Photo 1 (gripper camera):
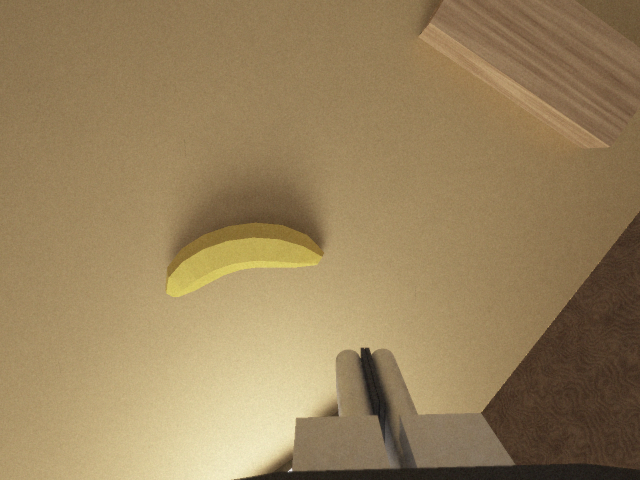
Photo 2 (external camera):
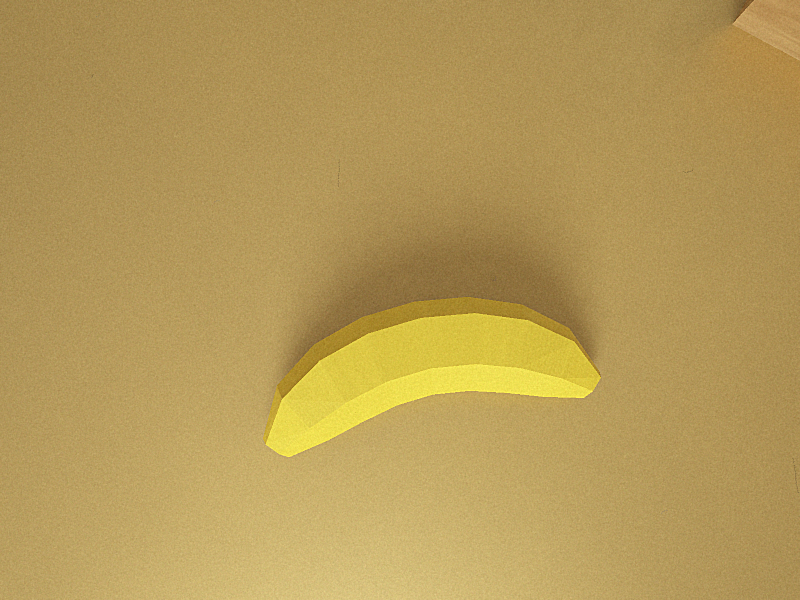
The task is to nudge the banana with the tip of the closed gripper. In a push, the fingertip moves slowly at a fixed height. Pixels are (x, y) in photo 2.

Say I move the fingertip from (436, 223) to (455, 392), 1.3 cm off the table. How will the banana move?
It slides, and turns clockwise by about 30° (seen from above).

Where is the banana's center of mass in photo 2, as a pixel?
(426, 362)
